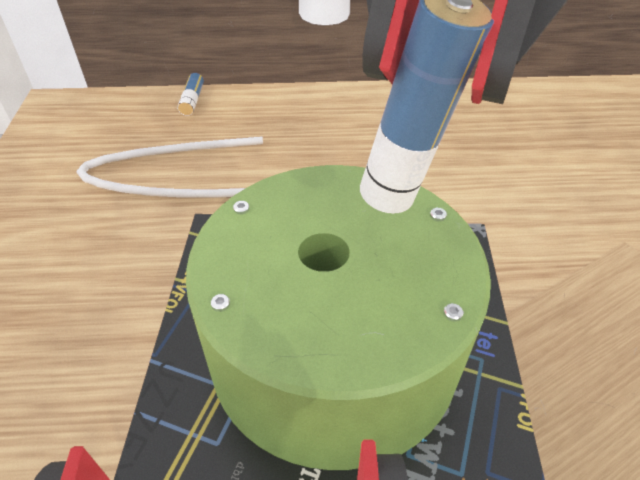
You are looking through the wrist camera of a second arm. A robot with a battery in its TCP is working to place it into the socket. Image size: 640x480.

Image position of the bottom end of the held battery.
[386, 193]

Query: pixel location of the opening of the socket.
[323, 251]

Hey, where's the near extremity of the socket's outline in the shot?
[321, 271]

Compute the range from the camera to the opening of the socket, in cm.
15.2 cm

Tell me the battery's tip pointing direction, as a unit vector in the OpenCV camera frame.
[-0.17, 0.62, 0.77]

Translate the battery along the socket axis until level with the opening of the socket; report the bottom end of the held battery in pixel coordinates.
[379, 253]

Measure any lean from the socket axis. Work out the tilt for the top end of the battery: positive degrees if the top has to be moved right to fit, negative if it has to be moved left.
-10°

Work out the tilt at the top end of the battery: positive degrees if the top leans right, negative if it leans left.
+10°

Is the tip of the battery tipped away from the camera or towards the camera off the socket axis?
away

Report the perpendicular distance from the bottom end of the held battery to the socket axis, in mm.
16.0 mm
